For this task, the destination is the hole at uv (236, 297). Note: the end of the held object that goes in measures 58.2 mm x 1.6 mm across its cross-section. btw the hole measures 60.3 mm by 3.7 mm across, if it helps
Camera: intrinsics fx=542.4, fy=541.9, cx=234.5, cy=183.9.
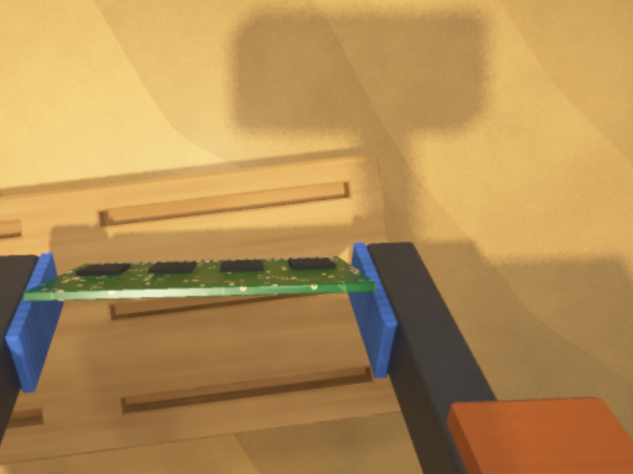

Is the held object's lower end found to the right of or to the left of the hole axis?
left
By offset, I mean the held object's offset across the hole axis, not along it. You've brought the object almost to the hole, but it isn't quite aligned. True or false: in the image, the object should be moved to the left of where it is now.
False
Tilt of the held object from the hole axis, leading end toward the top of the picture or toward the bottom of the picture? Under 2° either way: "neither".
neither
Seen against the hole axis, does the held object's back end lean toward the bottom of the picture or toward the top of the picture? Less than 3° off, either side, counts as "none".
none
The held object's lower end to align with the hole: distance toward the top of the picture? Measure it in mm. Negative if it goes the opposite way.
-9
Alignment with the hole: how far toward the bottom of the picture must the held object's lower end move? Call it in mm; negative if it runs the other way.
9
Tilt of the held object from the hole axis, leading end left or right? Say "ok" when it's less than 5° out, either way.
ok
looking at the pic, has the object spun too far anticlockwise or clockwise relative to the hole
clockwise
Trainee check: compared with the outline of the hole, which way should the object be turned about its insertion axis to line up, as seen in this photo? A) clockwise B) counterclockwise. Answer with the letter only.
B
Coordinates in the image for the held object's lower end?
(211, 263)
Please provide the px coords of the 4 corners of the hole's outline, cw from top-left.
(109, 305), (359, 274), (361, 289), (110, 321)
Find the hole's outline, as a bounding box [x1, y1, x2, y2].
[109, 274, 361, 321]
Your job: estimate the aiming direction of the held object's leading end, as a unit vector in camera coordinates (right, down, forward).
[0.01, 0.01, 1.00]
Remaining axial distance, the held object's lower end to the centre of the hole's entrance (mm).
Can't tell exactly from nearly end-on: roughly 0 to 9 mm. A look from the side would settle it.
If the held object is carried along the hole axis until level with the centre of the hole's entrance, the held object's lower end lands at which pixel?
(211, 260)
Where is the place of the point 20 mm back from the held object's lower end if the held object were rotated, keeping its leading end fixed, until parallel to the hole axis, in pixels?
(210, 277)
